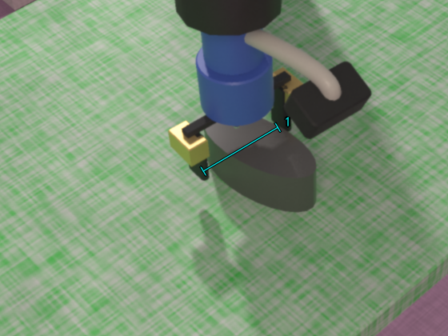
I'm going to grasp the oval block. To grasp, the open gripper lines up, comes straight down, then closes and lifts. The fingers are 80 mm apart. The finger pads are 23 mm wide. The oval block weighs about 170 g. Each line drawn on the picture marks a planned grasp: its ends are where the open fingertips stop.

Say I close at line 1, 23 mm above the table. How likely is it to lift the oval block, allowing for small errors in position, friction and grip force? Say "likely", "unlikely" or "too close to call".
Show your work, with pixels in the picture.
Open fingertips: [203, 171] and [277, 127]
Way in: clear.
The fingers overlap it by 20 mm from their tips.
Width at the pads: 50 mm
Once gripped, the pads press on it about 10° from head-on.
Weight: about 170 g
Center of mass: [259, 160], 20 mm horizontally from the middle of where it's gripped
The pads can hold that.
Answer: likely
